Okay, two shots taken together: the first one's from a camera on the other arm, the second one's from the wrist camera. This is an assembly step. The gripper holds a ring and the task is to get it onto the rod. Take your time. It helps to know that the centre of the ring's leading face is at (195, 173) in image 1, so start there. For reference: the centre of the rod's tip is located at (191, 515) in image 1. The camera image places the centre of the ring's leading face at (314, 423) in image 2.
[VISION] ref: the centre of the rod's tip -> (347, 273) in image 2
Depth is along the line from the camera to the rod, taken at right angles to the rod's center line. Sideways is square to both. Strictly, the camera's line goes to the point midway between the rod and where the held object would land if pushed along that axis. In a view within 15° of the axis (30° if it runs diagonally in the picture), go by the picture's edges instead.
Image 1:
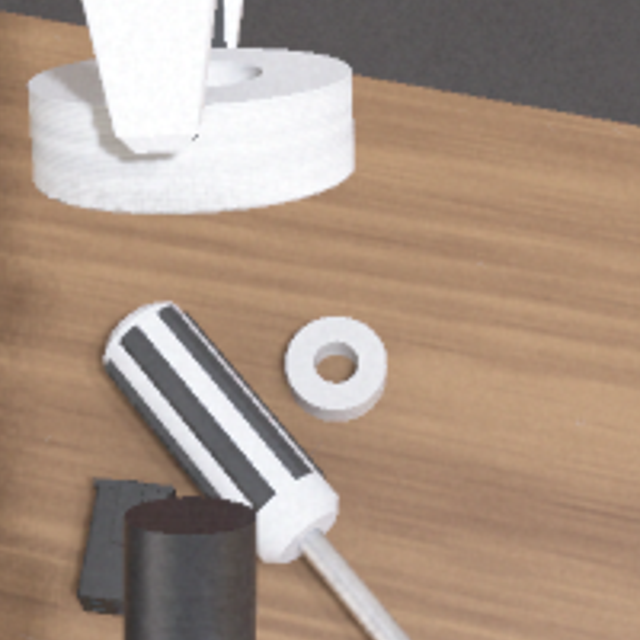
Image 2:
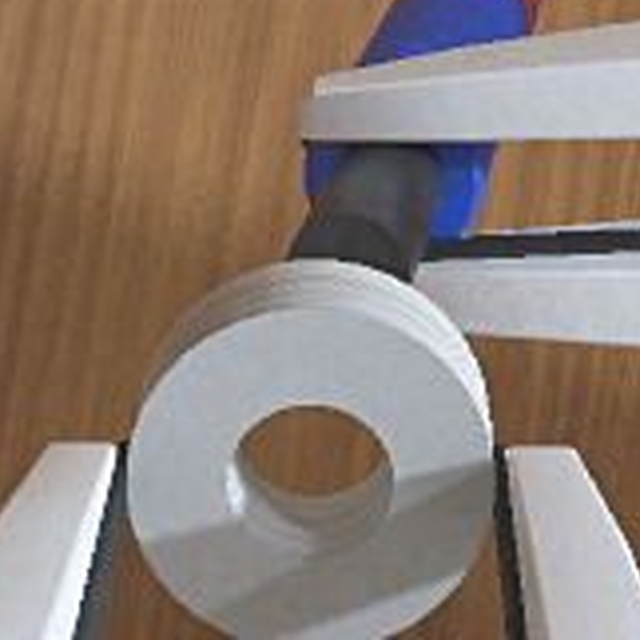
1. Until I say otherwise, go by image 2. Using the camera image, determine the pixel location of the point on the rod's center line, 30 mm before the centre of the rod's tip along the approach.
(278, 423)
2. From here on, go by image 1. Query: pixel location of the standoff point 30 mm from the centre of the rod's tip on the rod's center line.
(195, 170)
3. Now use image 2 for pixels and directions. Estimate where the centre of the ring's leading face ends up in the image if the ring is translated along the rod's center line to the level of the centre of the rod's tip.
(377, 273)
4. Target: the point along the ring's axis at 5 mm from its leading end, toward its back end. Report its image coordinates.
(312, 457)
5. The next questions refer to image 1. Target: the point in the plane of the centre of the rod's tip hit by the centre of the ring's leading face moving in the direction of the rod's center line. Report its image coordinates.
(190, 524)
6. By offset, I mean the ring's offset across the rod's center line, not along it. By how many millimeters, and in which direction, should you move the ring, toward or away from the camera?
3 mm away from the camera
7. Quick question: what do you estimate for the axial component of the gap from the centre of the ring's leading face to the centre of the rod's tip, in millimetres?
30 mm
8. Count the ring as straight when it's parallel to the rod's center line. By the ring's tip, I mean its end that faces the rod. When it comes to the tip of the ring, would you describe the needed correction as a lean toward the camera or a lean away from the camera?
Toward
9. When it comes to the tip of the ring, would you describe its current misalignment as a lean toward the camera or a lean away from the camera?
Away
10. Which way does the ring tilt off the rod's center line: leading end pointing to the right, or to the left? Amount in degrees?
right, 3 degrees
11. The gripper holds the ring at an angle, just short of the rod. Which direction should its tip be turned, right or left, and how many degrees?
Left, 3 degrees
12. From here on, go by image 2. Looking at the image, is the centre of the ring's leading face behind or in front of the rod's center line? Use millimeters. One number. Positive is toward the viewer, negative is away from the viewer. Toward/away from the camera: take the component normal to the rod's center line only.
1
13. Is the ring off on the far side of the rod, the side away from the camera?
No
